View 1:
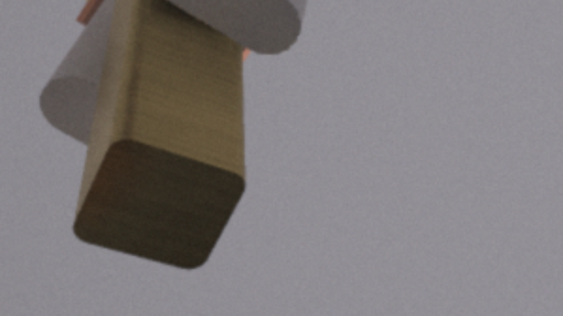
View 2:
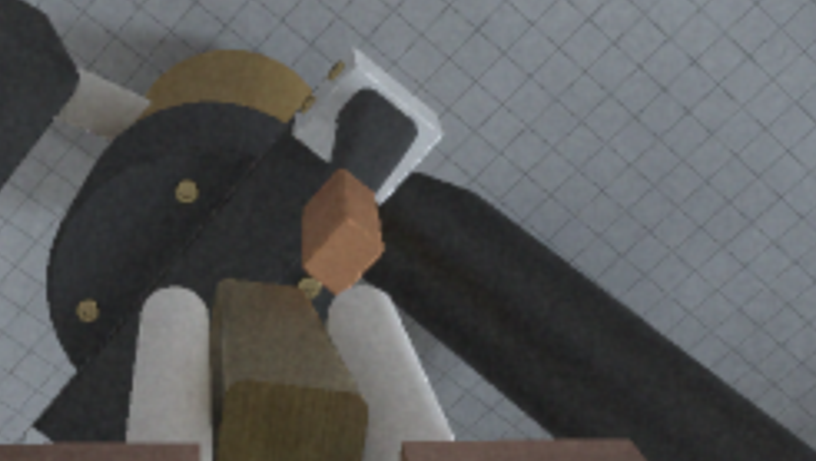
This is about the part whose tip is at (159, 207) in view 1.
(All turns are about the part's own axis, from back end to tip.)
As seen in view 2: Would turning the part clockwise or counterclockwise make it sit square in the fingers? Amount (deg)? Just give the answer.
Counterclockwise, 8°
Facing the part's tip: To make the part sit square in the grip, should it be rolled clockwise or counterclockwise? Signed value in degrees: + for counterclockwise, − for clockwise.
-8
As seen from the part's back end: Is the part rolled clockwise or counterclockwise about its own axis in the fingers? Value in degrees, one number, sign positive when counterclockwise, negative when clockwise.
-8
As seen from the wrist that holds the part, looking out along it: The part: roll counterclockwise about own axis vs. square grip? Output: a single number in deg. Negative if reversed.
-8
